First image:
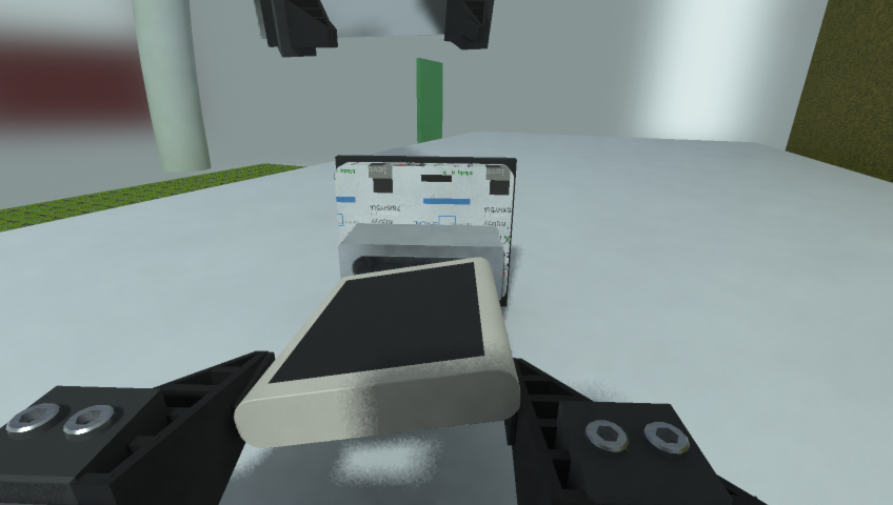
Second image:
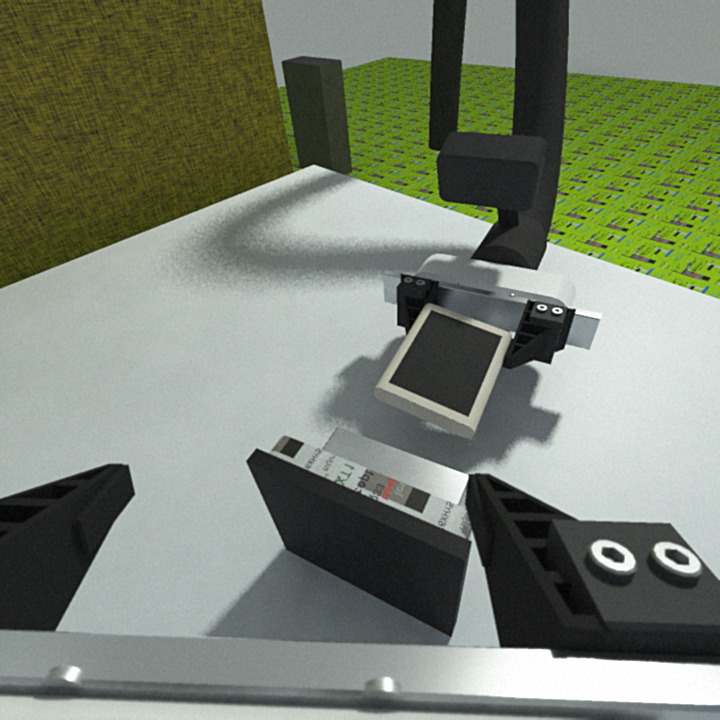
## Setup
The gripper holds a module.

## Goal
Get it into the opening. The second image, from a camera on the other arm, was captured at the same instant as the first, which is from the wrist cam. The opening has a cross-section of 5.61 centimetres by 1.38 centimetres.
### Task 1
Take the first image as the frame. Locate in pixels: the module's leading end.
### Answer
(414, 281)
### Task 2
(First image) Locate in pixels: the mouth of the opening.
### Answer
(420, 273)
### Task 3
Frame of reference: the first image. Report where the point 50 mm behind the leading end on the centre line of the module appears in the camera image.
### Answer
(391, 357)
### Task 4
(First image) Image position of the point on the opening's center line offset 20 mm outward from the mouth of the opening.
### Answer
(416, 294)
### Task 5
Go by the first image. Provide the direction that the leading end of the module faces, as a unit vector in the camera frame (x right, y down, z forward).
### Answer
[0.03, -0.27, 0.96]
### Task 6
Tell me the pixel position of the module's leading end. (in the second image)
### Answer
(421, 412)
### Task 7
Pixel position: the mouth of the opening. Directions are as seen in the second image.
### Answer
(400, 464)
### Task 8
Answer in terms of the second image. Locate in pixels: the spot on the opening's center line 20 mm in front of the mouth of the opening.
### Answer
(416, 433)
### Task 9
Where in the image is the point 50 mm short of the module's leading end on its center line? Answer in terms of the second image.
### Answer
(455, 345)
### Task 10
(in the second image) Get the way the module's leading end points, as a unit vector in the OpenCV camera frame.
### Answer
[-0.46, 0.68, -0.57]
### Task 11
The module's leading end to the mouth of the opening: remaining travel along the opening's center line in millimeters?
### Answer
26.8 mm
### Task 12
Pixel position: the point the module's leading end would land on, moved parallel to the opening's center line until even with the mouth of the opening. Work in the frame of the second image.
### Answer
(399, 454)
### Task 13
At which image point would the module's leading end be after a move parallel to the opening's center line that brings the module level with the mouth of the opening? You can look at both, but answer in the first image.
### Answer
(420, 254)
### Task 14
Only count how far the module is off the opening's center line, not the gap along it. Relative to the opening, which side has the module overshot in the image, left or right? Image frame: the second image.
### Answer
Left
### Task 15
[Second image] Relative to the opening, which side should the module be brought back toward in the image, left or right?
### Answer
Right
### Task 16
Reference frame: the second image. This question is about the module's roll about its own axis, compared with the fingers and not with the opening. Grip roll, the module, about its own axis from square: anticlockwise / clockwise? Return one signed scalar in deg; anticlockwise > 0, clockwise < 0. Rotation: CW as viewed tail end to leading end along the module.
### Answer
10
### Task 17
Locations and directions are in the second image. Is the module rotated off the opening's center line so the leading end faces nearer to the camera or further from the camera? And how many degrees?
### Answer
Further, 4 degrees
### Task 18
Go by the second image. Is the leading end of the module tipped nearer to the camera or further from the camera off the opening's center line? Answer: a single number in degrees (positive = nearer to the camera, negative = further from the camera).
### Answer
-4
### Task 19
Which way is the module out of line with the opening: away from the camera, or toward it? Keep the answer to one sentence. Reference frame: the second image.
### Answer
It is out of line toward the camera.
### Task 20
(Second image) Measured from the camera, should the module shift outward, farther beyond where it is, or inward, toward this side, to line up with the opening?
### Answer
Outward
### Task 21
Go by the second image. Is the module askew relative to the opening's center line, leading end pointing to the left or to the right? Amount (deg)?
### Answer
Right, 1 degree
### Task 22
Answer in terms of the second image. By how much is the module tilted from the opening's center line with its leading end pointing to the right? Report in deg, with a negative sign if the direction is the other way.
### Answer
1
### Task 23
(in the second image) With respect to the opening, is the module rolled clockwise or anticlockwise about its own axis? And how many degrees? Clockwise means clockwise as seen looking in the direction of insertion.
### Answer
Anticlockwise, 10 degrees
